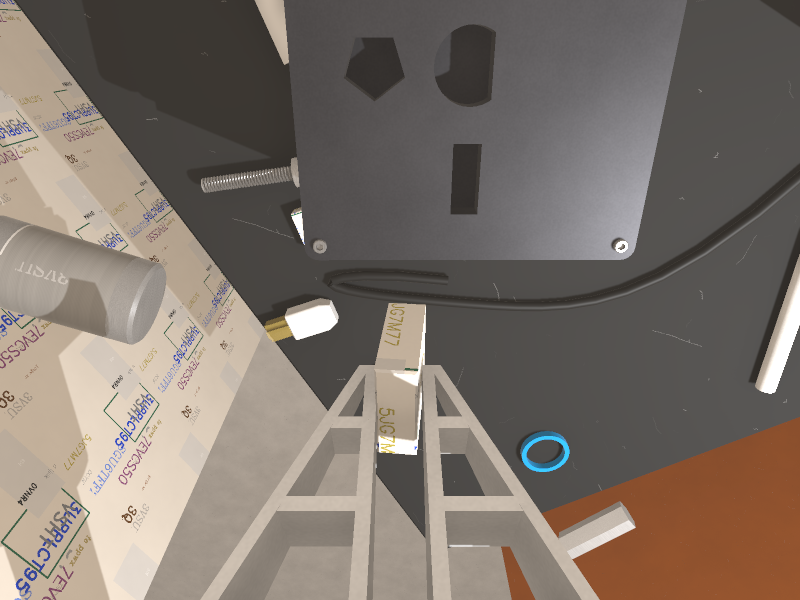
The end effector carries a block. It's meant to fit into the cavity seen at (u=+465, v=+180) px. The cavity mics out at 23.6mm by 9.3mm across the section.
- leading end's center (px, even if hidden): (407, 343)
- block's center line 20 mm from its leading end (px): (398, 402)
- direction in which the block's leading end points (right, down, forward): [0.10, -0.54, 0.84]
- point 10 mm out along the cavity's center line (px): (469, 188)
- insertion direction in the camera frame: [0.00, -0.45, 0.89]
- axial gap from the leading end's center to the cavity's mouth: 70.2 mm
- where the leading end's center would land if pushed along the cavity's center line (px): (404, 239)

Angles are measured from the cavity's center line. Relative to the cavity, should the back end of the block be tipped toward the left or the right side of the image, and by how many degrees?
Toward the right side, 7 degrees

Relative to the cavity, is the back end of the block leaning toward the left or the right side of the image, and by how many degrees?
Toward the left side, 7 degrees

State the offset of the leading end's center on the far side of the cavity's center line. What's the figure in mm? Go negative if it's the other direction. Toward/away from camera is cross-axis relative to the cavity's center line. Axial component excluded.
15.9

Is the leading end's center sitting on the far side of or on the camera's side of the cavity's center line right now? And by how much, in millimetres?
far side, 15.9 mm

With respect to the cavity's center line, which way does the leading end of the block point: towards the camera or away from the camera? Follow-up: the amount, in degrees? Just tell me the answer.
towards, 5 deg

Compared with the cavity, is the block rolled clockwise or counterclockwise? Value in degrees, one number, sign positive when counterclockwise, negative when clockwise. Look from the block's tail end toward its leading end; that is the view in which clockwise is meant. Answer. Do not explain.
0
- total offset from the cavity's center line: 29.3 mm
